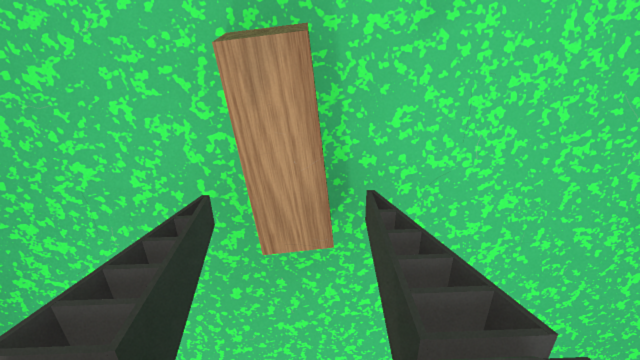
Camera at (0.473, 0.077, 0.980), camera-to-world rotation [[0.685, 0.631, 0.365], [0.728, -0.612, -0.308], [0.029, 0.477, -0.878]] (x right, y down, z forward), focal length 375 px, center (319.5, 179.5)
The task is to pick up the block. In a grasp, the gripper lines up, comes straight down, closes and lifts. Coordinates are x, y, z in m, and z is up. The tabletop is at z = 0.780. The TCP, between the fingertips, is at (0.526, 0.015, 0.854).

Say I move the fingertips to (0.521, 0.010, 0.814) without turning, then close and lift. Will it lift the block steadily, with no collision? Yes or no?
No
